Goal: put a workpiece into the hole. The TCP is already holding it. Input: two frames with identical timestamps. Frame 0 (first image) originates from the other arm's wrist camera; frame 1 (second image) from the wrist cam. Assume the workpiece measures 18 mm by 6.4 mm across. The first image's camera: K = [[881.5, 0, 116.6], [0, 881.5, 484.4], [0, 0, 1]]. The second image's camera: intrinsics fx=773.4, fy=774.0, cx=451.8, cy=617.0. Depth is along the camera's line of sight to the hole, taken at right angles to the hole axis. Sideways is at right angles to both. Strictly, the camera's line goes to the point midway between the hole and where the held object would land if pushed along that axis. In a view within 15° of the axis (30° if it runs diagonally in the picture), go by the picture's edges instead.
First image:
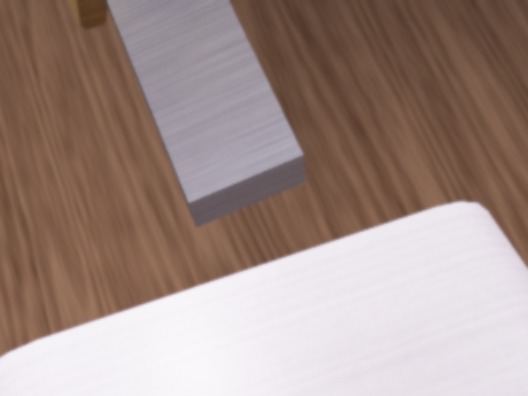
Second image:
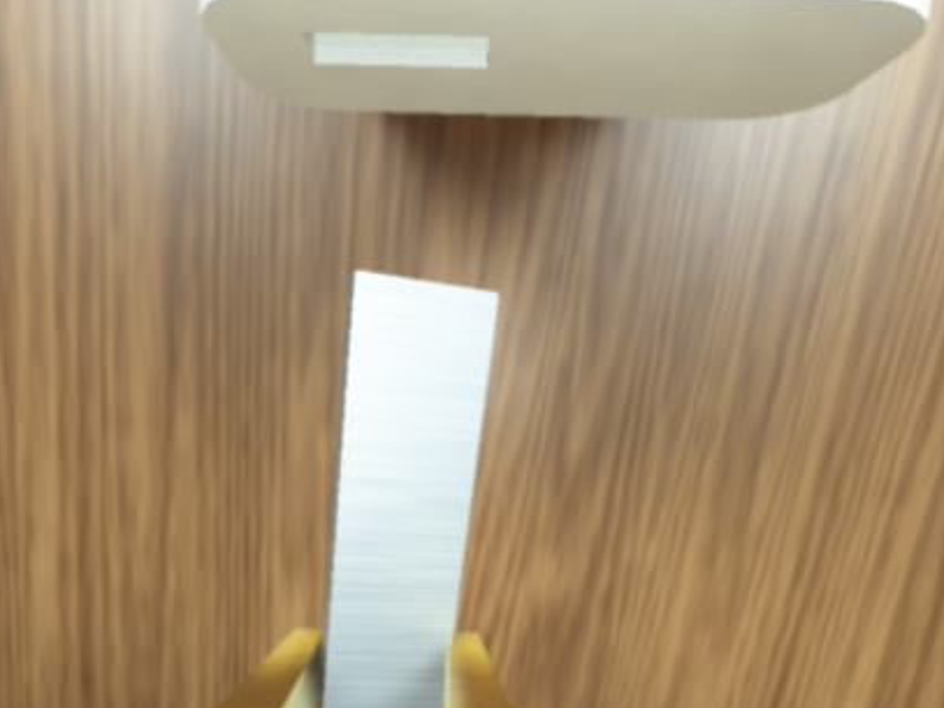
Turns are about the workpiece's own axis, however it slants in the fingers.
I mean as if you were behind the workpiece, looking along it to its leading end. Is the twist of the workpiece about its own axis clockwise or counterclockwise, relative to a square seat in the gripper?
Clockwise
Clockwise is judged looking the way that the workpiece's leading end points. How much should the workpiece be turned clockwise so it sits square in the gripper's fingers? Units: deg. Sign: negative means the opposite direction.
-15.7
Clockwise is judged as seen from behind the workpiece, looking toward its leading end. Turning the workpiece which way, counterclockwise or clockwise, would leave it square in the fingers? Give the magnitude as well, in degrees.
Counterclockwise, 15.7°
